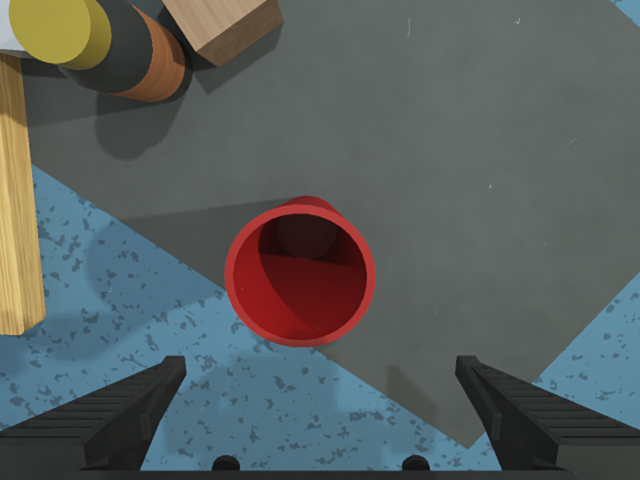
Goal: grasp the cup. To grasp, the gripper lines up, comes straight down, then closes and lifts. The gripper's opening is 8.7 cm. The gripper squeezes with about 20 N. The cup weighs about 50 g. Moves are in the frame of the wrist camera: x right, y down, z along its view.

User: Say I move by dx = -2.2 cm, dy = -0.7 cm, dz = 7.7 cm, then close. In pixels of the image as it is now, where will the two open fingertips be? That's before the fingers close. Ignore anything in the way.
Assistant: (191, 306) and (361, 306)

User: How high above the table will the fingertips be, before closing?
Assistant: 5.8 cm

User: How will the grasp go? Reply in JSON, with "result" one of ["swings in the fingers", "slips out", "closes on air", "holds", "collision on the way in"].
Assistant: {"result": "slips out"}
